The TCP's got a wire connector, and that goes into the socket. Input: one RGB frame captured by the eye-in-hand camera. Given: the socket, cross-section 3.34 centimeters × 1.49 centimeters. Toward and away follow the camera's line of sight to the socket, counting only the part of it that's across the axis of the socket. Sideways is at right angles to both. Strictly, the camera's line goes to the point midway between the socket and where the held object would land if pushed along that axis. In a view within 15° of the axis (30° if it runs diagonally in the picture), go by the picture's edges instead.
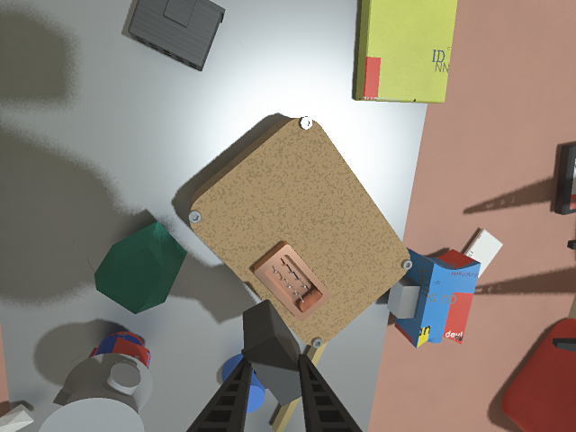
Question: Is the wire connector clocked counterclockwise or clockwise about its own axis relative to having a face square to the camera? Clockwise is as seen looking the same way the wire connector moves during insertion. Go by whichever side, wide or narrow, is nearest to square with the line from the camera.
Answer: counterclockwise
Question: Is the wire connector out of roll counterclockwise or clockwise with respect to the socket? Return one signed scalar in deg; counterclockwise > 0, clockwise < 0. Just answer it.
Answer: -10
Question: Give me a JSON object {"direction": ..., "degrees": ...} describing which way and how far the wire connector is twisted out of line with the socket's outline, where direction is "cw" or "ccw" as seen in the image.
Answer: {"direction": "cw", "degrees": 10}
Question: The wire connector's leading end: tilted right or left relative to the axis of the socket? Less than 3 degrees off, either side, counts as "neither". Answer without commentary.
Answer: right
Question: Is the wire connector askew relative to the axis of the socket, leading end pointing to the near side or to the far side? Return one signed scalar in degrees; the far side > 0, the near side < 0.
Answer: -2
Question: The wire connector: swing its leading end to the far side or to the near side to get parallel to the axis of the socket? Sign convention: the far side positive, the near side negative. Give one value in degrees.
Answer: 2
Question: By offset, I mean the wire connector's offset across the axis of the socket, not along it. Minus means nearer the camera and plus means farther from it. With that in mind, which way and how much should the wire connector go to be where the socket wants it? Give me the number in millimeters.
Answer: -8.9 mm
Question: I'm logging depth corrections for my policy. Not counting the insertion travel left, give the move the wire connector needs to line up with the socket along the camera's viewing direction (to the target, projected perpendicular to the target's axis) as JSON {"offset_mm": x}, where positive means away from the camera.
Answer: {"offset_mm": -8.9}
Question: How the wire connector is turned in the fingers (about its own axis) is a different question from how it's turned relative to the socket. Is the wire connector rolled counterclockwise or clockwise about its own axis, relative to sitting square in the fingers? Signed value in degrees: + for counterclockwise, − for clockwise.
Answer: 29
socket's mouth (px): [294, 284]
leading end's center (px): [271, 329]
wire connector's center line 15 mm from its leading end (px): [275, 351]
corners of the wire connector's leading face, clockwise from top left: [241, 312], [268, 297], [299, 345], [274, 358]
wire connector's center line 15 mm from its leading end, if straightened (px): [278, 348]
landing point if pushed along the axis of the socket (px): [266, 315]
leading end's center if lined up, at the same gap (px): [301, 296]
